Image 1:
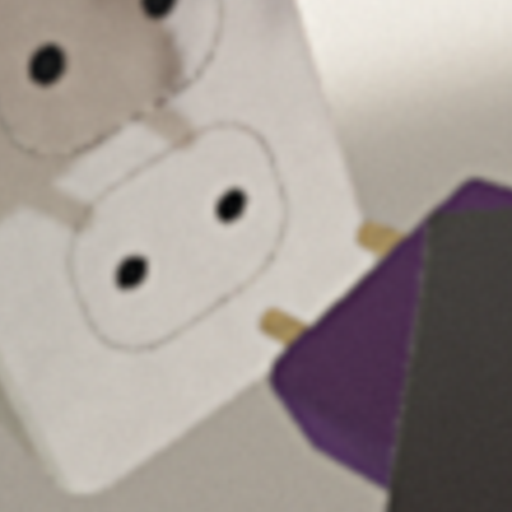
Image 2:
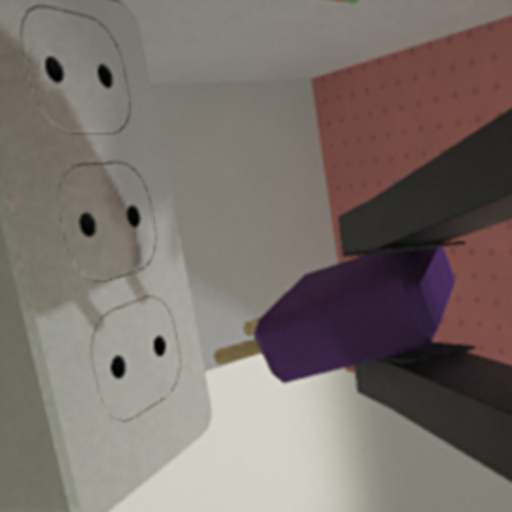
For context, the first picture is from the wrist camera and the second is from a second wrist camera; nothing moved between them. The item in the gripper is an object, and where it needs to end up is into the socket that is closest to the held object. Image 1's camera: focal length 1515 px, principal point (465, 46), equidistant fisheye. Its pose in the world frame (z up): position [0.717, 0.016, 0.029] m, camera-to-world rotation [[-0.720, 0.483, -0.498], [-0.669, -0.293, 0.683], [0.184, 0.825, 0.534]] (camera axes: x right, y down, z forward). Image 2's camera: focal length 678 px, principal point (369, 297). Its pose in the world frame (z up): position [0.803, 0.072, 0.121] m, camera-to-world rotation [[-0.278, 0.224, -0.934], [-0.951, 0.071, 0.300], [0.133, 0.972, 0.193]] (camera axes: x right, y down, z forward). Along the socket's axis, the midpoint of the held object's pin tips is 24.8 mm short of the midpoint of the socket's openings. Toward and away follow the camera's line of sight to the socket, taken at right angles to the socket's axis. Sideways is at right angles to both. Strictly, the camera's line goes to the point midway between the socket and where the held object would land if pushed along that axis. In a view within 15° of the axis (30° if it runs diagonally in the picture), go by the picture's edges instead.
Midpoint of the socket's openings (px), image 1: (182, 238)
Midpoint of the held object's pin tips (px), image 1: (318, 277)
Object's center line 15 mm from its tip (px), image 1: (379, 304)
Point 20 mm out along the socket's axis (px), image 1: (258, 293)
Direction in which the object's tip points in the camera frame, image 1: [-0.62, -0.12, 0.78]
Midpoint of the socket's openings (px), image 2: (140, 356)
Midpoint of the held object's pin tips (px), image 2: (232, 343)
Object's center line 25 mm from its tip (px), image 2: (312, 319)
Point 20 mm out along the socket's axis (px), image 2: (203, 352)
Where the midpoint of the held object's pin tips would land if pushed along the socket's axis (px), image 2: (155, 347)
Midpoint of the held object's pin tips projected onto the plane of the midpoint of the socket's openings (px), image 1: (220, 211)
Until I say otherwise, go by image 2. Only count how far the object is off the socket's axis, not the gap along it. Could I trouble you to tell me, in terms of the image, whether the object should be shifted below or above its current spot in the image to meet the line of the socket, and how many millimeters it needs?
Below, 2.2 mm
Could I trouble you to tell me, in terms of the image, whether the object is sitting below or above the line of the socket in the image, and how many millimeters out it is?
Above, 2.2 mm
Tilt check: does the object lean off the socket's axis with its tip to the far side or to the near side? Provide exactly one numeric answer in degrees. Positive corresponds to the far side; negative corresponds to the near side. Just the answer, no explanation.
3.2
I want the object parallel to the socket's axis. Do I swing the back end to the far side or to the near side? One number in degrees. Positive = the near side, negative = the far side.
-3.2
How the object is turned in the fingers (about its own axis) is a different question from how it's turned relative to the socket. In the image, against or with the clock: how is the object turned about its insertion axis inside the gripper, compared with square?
against the clock
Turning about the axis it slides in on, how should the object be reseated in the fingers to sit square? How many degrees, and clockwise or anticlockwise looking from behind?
15.6 degrees clockwise
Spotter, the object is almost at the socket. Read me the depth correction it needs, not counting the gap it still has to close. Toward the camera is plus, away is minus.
+7.2 mm
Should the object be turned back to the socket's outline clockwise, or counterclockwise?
clockwise
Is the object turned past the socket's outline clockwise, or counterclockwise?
counterclockwise
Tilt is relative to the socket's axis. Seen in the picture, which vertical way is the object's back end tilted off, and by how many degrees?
Up, 11.3°
